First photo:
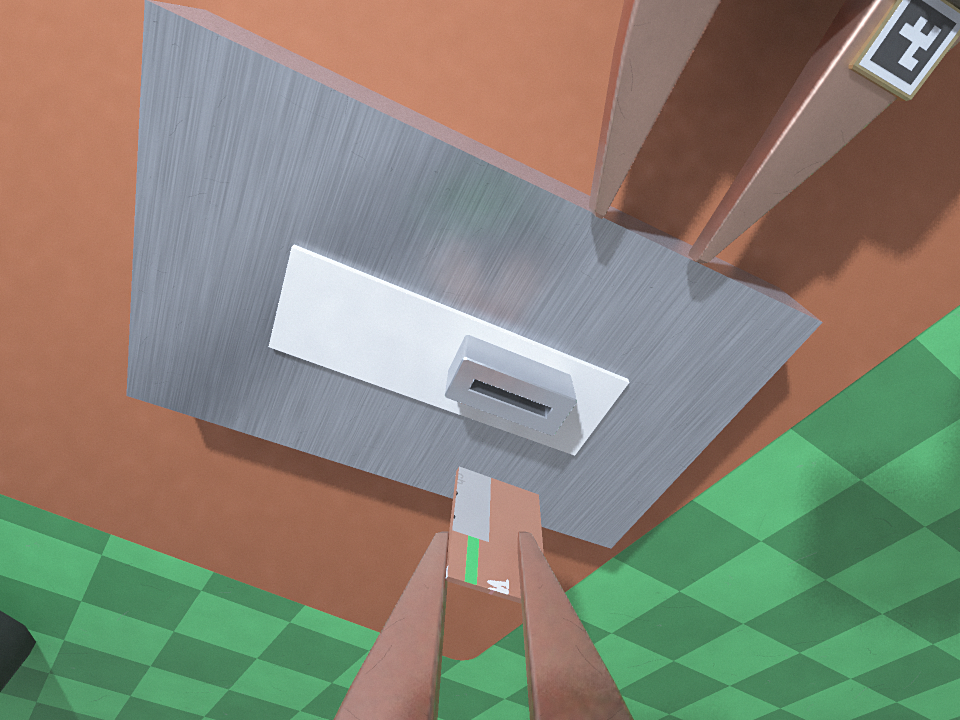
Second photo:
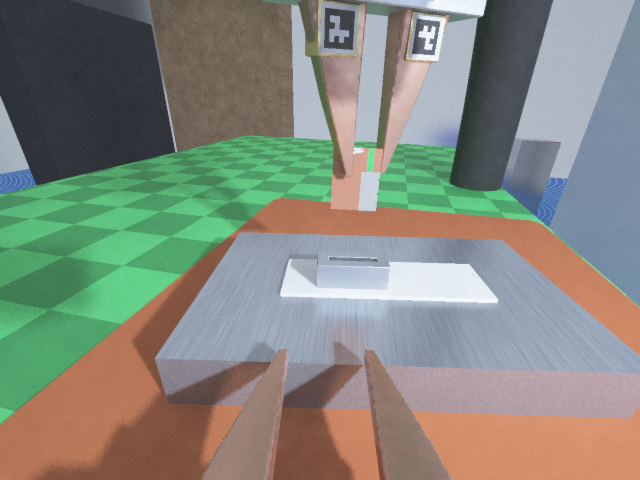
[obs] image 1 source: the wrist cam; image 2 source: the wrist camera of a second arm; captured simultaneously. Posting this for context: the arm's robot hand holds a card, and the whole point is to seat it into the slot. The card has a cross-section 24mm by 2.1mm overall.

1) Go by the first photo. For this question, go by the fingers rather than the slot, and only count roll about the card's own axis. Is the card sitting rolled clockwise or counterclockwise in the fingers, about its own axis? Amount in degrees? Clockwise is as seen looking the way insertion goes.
25 deg clockwise

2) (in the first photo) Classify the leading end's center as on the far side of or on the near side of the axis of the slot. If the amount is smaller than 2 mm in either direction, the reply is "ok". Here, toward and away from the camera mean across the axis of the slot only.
Far side

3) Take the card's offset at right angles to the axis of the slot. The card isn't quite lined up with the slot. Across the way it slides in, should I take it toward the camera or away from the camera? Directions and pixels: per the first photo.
toward

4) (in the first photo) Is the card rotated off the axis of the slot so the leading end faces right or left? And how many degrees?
1 deg right

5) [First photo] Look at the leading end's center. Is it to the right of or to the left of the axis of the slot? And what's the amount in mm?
4 mm left

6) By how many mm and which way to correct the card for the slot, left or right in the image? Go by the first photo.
4 mm right

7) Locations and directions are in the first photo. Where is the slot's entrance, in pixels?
(511, 399)

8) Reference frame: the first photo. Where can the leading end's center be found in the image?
(498, 482)

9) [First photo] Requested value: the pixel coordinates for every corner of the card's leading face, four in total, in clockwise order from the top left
(459, 465), (538, 494), (535, 498), (456, 470)

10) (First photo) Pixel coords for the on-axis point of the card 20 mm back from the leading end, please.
(497, 545)

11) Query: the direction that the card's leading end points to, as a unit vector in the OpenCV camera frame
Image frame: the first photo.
[0.04, -0.53, 0.84]

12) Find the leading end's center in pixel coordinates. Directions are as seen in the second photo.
(353, 209)

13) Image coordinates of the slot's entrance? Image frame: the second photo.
(352, 258)

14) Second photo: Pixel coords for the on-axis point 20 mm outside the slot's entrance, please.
(355, 224)

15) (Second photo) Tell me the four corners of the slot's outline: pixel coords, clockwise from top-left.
(328, 256), (376, 257), (377, 261), (328, 260)

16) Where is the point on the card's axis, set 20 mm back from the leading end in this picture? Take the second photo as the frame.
(356, 172)

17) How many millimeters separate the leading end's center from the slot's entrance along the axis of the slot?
24 mm

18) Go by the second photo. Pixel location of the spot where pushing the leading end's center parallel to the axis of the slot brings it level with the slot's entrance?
(350, 249)

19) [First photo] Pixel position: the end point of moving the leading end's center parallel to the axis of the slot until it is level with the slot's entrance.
(497, 426)

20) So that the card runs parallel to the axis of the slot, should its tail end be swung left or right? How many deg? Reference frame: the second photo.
1 deg left

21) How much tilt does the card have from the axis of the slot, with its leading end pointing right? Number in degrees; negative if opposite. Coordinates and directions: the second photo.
-1

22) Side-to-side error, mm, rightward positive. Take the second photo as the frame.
-2 mm

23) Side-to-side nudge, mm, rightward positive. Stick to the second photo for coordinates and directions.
2 mm
